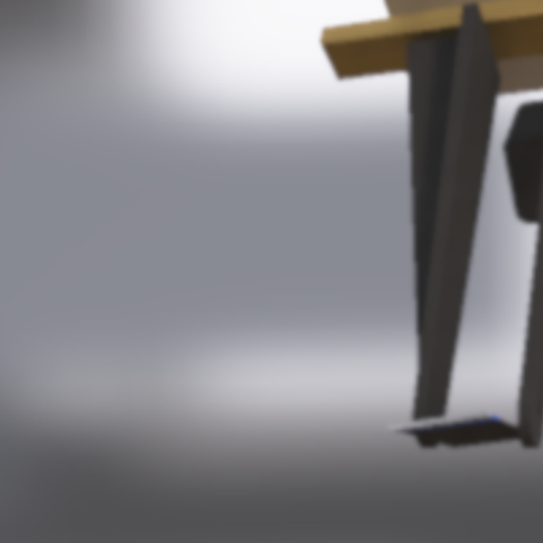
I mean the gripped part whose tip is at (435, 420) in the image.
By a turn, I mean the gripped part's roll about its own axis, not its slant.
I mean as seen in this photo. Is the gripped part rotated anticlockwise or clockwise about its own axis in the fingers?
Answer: anticlockwise
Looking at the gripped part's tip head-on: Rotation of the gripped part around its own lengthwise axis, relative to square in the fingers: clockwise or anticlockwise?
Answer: anticlockwise
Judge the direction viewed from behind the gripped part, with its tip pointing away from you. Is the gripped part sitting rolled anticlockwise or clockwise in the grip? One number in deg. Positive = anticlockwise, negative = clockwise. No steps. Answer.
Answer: -7
